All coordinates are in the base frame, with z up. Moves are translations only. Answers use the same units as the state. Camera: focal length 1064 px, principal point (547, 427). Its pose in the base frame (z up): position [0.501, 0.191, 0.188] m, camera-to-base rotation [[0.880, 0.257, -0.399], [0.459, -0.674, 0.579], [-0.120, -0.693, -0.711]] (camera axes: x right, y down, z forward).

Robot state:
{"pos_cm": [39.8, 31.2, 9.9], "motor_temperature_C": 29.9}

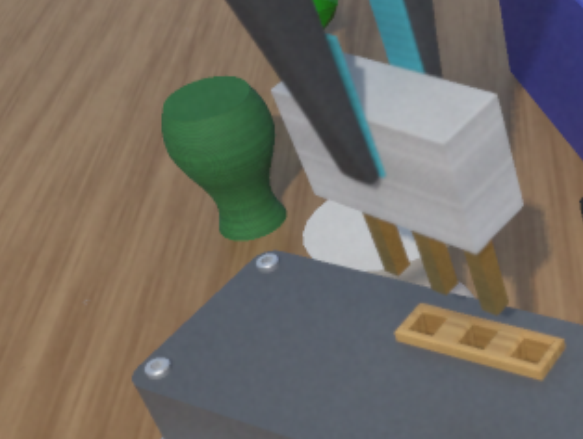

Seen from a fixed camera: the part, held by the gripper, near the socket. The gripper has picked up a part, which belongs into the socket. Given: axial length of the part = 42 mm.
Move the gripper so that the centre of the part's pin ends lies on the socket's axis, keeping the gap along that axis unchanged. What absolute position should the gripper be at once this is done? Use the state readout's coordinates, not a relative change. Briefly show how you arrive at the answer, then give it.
Now at [39.8, 31.2, 9.9]
Move by [0.0, 0.6, 0.0]
x: 39.8 + 0.0 = 39.8
y: 31.2 + 0.6 = 31.8
z: 9.9 + 0.0 = 9.9
Answer: [39.8, 31.8, 9.9]

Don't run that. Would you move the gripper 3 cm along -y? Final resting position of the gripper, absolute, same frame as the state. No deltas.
[39.8, 28.2, 9.9]
